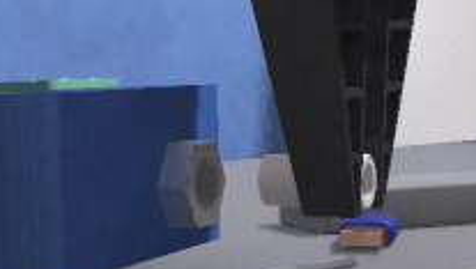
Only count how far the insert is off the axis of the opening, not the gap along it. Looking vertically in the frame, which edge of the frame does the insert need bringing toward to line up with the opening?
The bottom edge
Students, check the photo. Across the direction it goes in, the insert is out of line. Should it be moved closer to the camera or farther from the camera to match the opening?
Closer
